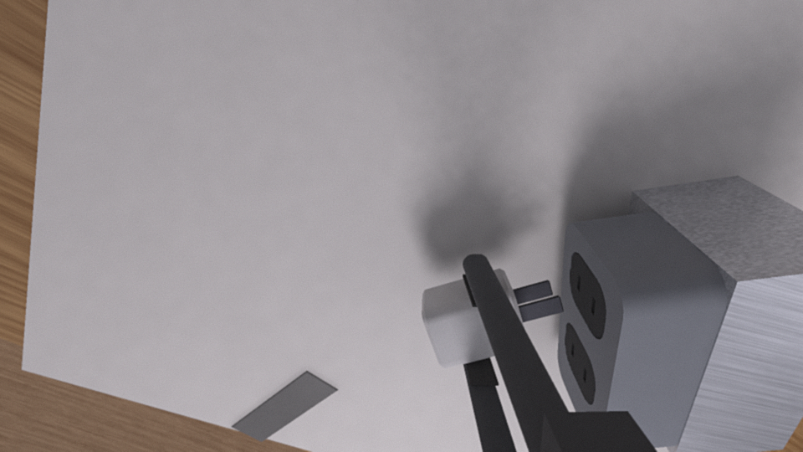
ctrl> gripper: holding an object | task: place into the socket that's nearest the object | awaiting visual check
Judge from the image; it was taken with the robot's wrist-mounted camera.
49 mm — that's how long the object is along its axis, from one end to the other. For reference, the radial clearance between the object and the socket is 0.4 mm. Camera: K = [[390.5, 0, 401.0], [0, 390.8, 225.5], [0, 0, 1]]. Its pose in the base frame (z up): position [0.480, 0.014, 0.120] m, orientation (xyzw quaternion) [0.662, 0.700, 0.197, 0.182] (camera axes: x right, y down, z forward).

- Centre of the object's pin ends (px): [556, 295]
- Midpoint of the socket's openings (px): [585, 294]
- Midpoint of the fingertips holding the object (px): [474, 311]
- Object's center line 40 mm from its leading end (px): [453, 322]
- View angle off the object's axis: 81.6 degrees
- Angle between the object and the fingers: 93.3 degrees
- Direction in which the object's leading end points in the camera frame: [0.94, -0.30, -0.16]
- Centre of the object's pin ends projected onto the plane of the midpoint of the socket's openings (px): [582, 291]
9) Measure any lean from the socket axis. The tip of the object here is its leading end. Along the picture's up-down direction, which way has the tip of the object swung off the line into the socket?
Upward
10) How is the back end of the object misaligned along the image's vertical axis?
Tilted down
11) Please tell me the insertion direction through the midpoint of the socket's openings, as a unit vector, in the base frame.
[-0.22, 0.98, 0.00]
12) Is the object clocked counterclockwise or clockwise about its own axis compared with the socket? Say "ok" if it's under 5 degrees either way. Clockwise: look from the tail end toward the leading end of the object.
Counterclockwise
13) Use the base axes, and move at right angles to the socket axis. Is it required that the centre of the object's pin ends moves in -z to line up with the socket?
No
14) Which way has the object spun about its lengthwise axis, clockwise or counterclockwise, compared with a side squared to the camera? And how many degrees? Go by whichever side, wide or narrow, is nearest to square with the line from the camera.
Clockwise, 31.1 degrees
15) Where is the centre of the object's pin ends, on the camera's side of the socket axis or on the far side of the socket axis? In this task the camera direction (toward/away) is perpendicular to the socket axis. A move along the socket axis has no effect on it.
Far side
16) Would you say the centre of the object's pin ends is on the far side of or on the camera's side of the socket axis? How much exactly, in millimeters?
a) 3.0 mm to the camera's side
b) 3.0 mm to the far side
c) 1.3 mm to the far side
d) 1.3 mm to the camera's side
b
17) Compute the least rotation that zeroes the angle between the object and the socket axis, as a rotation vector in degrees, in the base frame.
[1, 0, -11]
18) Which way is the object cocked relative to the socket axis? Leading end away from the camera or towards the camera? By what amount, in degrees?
Towards, 6.9 degrees
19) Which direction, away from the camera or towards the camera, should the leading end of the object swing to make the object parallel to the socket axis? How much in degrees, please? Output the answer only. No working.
Away, 6.9 degrees
